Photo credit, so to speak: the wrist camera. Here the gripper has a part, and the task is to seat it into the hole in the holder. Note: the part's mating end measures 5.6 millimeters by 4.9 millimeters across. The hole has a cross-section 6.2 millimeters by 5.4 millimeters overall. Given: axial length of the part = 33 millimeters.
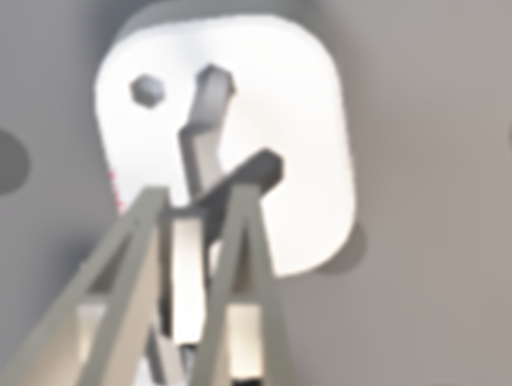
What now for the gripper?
Tilt the part's rear end 15.7 deg right and 5.8 deg to the far side, pivoting on its tip. Roll it 6.6 deg counterclockwise, as seen from its rear end. Shift the part 18 mm left and 8 mm to the far side. Then guide it straight in.
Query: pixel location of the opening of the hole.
(146, 92)
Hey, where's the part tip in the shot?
(267, 166)
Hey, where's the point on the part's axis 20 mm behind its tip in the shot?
(215, 211)
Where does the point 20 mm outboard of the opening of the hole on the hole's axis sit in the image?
(126, 146)
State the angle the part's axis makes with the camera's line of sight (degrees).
22.5
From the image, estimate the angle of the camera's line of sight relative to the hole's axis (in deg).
23.2
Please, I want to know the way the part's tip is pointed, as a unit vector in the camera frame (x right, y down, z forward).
[0.22, -0.27, 0.94]
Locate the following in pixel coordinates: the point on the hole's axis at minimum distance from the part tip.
(112, 181)
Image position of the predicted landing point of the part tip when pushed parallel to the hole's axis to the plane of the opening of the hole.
(278, 78)
